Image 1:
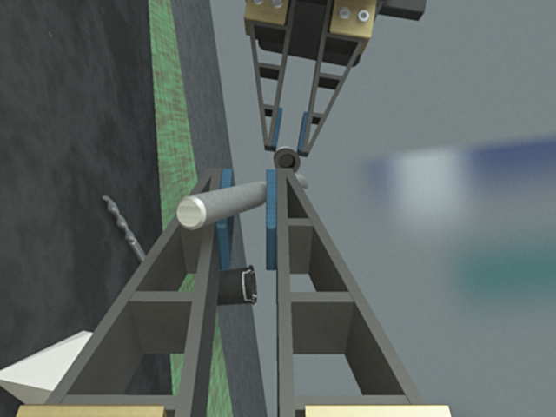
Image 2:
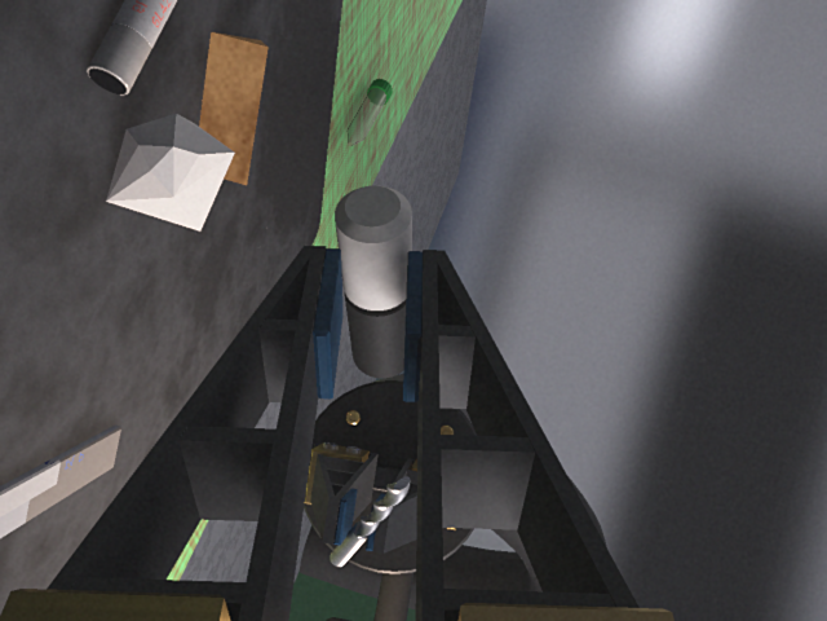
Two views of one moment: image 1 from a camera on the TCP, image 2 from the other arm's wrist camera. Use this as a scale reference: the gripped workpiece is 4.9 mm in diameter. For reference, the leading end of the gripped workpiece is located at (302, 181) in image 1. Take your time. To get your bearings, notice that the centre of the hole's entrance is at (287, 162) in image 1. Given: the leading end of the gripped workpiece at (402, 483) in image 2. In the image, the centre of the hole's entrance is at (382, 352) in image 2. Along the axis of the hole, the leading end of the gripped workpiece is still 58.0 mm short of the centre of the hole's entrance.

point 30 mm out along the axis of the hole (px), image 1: (290, 167)
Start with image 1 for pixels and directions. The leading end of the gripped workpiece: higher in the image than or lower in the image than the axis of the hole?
lower
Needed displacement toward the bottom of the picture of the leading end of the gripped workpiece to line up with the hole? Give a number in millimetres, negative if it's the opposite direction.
-1.6
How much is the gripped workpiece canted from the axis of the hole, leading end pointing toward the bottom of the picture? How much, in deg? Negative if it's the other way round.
1
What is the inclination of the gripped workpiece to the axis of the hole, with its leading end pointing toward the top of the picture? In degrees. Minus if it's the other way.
-1
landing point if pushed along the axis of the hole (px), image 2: (396, 345)
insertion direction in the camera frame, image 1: [-0.01, -0.15, 0.99]
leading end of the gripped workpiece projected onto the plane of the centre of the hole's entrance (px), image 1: (292, 166)
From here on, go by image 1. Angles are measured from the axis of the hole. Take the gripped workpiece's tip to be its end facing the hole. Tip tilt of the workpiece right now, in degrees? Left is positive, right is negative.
-18°
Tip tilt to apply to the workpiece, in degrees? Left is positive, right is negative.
+18°
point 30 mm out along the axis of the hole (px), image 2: (388, 433)
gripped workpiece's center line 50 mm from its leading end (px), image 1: (229, 201)
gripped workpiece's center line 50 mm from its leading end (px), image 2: (349, 544)
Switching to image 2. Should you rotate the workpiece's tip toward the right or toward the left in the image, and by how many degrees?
Toward the left, 18°
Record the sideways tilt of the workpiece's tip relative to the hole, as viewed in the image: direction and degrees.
Right, 18°
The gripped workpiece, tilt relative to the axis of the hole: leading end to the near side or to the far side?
near side
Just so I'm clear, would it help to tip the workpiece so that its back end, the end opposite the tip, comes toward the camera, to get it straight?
Yes
